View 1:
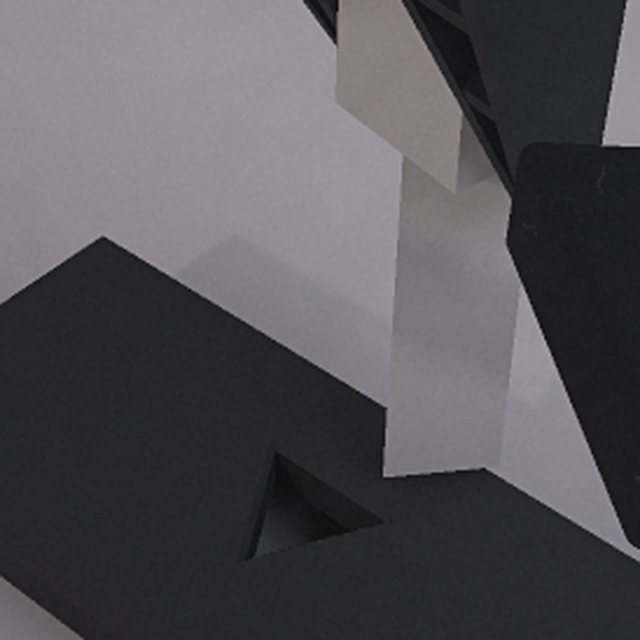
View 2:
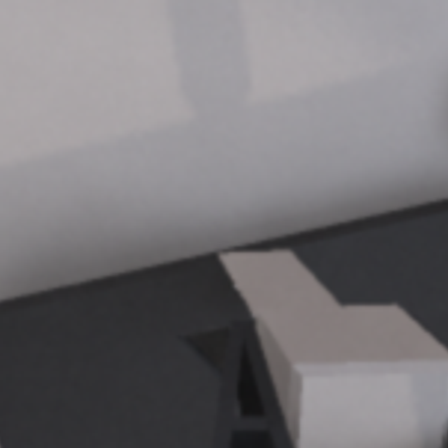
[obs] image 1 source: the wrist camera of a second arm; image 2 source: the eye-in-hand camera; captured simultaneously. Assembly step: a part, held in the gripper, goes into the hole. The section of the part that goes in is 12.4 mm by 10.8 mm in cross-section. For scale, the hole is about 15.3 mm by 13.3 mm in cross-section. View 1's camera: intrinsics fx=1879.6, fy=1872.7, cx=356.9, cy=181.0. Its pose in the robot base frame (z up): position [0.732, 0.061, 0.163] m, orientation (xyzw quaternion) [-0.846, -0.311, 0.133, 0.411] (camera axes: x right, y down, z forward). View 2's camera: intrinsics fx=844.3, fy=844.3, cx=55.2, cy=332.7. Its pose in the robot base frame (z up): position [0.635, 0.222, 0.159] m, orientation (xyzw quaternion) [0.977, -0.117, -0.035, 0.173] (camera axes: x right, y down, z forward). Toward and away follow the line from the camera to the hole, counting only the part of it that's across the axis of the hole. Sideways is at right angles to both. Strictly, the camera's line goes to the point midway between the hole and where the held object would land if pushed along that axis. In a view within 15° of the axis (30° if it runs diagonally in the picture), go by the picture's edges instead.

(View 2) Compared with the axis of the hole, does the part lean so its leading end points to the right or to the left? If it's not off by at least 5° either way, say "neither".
neither
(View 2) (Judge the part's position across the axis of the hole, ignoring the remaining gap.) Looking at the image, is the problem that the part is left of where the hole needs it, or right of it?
It's right of it.
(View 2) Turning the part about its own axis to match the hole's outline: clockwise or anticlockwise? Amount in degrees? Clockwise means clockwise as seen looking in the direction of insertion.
anticlockwise, 12°
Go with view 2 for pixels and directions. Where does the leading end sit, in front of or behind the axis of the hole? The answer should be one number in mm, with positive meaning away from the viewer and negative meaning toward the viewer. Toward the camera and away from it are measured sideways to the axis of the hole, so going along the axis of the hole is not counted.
-11.9
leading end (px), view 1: (434, 448)
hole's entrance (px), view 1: (302, 505)
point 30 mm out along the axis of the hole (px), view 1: (306, 291)
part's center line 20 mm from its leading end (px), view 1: (446, 311)
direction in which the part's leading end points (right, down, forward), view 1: [-0.03, 0.78, 0.63]
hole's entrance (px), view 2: (229, 350)
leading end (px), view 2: (252, 271)
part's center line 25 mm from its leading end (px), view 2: (285, 318)
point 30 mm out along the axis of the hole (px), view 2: (263, 424)
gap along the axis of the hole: 1.4 mm
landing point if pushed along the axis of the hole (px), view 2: (250, 269)
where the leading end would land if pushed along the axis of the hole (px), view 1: (434, 457)
